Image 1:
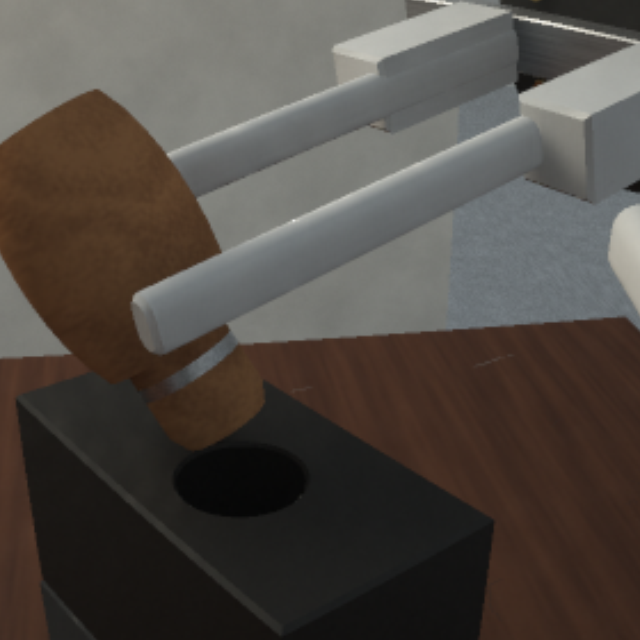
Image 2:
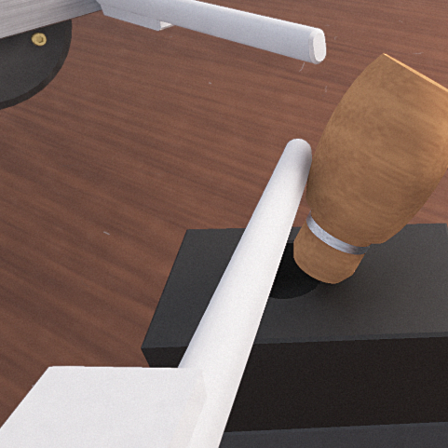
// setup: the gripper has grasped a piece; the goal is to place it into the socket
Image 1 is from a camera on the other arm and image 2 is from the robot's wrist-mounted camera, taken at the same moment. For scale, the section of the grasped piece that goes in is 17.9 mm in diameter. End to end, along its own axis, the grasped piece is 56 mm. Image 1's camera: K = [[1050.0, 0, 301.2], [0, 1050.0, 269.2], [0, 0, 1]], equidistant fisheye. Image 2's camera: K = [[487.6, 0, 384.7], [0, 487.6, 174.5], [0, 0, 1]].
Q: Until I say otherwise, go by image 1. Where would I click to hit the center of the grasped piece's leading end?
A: [226, 424]
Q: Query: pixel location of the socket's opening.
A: [240, 477]
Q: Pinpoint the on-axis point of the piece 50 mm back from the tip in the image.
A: [57, 163]
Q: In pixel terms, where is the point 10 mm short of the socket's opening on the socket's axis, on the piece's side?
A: [239, 422]
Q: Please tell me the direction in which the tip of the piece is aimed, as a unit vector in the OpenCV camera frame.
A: [0.53, 0.84, 0.13]
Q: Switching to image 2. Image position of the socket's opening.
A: [289, 267]
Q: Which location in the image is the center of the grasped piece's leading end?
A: [319, 265]
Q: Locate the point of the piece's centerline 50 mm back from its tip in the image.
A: [413, 100]
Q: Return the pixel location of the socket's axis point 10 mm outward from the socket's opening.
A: [285, 241]
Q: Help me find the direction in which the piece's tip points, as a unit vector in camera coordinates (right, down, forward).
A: [-0.49, 0.84, 0.24]
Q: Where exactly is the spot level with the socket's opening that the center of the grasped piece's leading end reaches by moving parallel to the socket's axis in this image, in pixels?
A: [320, 276]
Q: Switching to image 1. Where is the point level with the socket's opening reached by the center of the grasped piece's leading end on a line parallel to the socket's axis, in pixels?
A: [227, 447]
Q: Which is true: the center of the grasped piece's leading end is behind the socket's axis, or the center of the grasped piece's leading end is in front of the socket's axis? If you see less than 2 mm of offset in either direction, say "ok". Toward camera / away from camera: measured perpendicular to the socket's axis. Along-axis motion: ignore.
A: Behind
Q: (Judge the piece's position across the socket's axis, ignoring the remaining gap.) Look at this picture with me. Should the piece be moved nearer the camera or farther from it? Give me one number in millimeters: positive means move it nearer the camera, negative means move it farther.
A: +9.1 mm
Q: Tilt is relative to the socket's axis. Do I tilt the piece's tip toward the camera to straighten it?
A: No.
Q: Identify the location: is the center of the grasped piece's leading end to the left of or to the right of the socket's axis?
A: Left
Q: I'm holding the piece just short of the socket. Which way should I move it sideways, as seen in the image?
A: Right.
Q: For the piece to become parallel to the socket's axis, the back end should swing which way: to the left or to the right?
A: Right
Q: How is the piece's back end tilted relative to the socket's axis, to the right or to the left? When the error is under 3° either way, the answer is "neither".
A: Left
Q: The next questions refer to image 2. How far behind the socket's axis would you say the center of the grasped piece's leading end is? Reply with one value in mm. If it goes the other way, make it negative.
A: -4.9
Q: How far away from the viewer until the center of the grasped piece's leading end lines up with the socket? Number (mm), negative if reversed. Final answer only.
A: 4.9
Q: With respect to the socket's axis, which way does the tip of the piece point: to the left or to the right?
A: Left
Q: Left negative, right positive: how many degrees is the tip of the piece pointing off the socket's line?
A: -32°
